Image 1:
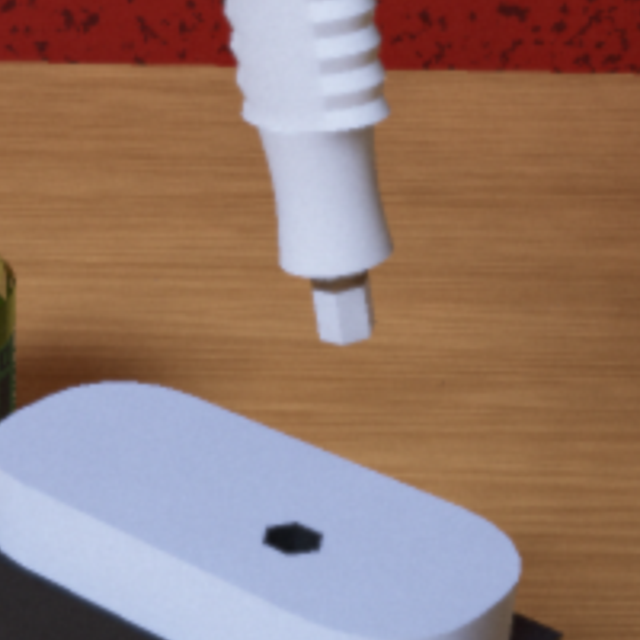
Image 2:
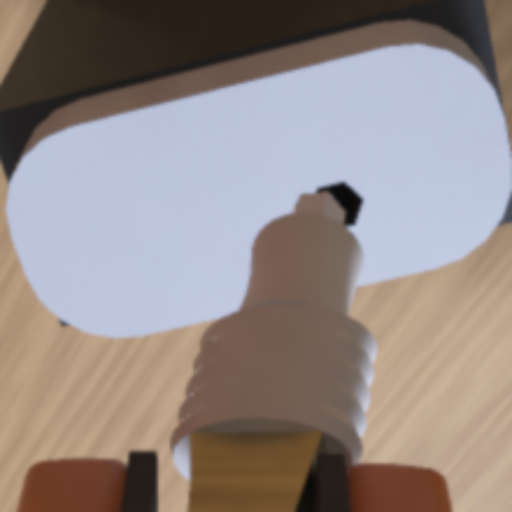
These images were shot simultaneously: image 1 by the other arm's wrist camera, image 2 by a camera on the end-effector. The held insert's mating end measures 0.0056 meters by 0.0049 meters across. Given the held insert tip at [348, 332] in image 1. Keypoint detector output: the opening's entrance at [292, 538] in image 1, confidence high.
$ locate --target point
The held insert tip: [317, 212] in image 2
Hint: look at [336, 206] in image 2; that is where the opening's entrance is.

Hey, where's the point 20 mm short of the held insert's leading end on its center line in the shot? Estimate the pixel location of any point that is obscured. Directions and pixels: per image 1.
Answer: [318, 134]
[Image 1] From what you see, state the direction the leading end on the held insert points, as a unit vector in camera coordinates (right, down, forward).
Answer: [0.19, 0.87, 0.46]
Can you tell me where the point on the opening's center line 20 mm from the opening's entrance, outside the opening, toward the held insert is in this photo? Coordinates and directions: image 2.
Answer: [345, 282]
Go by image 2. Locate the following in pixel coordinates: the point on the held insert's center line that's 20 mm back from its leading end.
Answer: [290, 333]
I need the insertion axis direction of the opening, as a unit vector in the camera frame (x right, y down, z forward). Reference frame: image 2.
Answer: [0.01, -0.49, 0.87]
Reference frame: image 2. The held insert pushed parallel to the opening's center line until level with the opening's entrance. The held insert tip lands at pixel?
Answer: [311, 145]
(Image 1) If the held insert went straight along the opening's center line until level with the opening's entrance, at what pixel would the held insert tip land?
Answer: [330, 505]
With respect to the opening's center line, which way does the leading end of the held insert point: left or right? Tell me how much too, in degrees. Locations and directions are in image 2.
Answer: Right, 10°
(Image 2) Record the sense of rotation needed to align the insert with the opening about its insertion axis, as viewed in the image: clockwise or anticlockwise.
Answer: anticlockwise
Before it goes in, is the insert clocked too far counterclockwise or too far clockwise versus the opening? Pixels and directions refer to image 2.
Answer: clockwise
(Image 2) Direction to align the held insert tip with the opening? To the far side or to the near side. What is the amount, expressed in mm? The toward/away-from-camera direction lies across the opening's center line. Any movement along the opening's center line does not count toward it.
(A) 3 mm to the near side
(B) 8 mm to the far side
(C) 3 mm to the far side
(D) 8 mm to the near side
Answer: B
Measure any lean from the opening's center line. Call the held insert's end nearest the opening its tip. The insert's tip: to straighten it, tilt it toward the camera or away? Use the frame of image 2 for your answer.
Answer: Away, by 9°.
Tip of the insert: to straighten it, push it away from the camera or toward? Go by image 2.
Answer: Away
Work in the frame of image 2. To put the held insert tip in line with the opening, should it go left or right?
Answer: Right
